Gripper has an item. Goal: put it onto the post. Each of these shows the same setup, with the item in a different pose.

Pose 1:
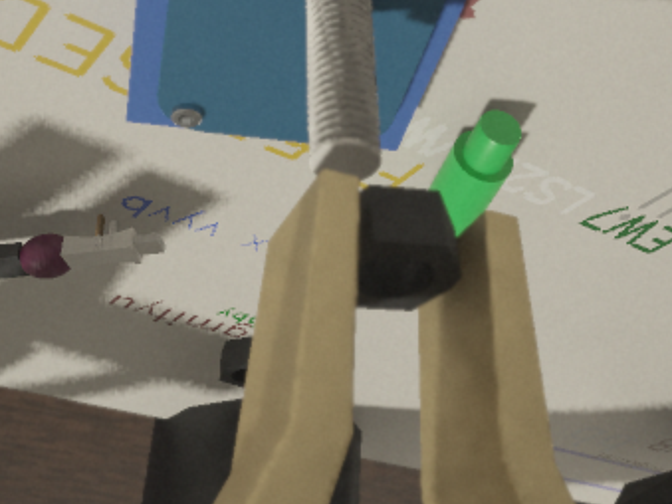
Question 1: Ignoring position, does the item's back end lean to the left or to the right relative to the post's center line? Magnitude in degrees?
Right, 1°

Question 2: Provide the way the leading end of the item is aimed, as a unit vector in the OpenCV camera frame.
[-0.09, -0.75, 0.65]

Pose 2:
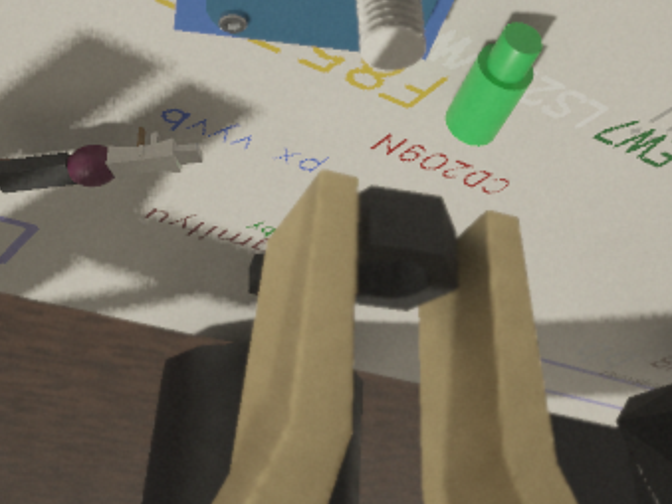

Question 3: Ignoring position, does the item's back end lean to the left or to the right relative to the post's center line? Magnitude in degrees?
Left, 4°

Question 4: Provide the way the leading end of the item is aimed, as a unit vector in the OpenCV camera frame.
[0.01, -0.79, 0.62]

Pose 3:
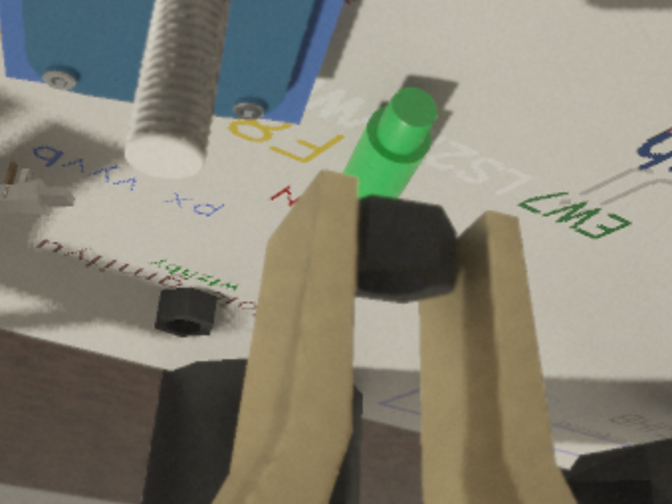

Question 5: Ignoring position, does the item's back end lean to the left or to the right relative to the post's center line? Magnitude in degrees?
Left, 2°

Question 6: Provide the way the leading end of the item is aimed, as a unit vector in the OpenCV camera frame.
[0.07, -0.88, 0.47]

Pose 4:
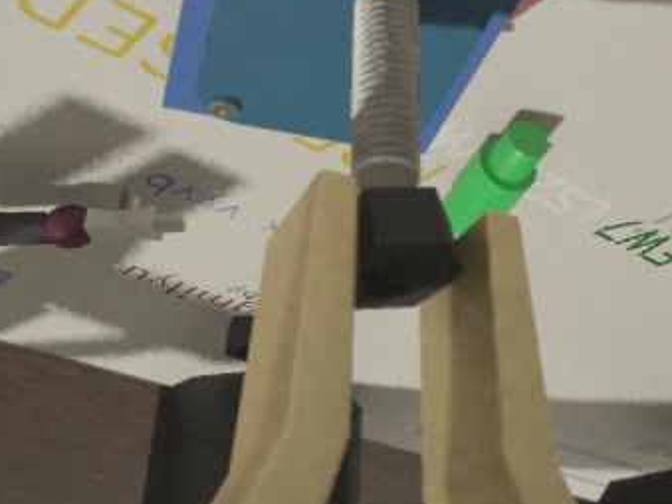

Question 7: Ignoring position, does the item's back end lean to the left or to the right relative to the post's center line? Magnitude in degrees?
Right, 11°

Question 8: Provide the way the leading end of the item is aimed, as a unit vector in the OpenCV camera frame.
[-0.19, -0.76, 0.62]
